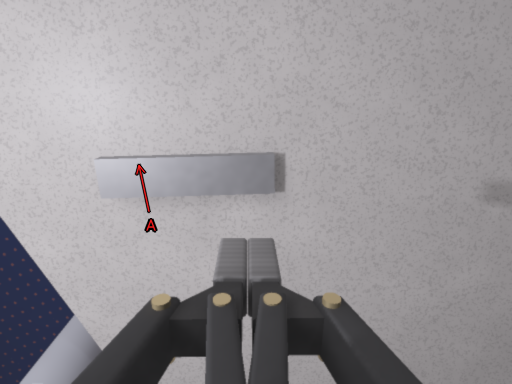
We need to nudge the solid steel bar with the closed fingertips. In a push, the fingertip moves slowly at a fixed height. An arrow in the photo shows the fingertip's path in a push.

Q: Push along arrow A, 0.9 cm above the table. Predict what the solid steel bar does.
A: It slides, and turns clockwise by about 20° (seen from above).

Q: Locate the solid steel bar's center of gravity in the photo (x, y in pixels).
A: [187, 175]
